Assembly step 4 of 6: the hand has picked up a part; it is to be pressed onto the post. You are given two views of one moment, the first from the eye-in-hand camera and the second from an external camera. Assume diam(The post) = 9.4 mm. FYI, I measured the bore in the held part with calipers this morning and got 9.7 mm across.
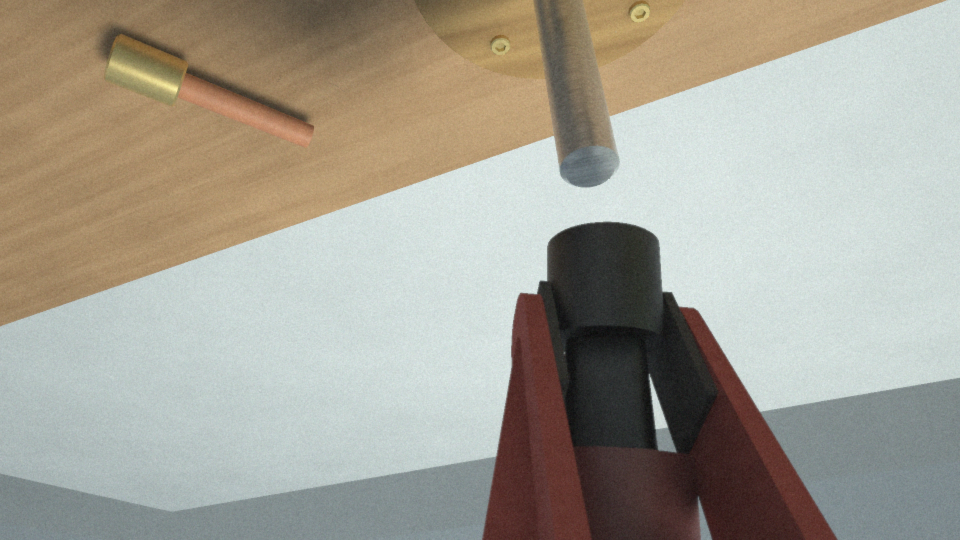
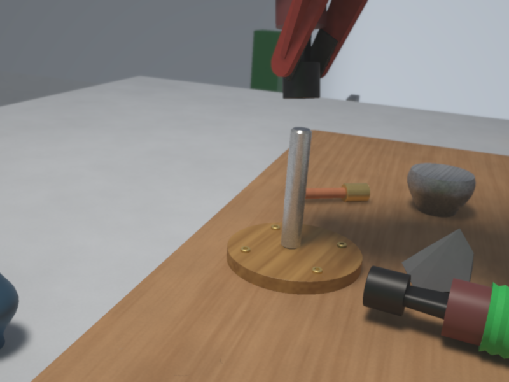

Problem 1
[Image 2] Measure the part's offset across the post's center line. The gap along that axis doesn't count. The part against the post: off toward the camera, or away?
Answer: away

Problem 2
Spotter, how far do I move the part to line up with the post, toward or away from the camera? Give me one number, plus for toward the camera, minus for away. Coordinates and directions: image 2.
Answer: +0.8 mm

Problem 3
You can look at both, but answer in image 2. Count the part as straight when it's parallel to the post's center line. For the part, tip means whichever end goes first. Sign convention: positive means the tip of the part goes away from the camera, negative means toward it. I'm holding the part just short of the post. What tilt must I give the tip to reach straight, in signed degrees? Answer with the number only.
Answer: 11.2

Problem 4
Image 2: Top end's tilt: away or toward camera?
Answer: away

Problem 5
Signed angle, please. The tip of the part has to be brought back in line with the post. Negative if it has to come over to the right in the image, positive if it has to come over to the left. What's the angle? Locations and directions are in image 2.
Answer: 5.7°

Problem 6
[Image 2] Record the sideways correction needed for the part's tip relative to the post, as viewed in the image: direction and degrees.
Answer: Left, 5.7°

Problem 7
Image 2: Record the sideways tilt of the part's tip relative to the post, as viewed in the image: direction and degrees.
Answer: Right, 5.7°

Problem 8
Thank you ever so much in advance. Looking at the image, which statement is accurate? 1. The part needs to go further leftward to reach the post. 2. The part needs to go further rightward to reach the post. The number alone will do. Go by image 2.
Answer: 2

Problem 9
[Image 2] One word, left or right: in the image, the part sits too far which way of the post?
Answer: left

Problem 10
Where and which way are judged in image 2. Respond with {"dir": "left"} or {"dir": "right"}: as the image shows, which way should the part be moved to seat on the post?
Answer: {"dir": "right"}
